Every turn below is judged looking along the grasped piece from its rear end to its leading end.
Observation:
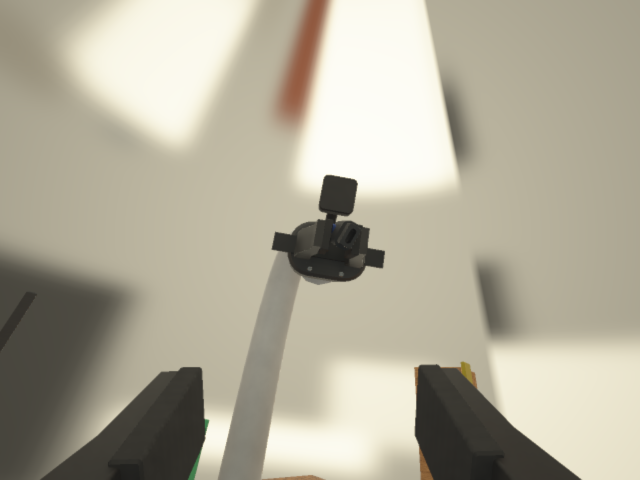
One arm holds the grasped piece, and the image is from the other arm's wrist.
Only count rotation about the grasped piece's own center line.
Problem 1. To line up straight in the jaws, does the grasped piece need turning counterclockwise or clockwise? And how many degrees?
Clockwise, 20 degrees
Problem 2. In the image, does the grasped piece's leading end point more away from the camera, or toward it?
Toward
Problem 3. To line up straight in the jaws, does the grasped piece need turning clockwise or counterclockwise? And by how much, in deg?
Clockwise, 20 degrees
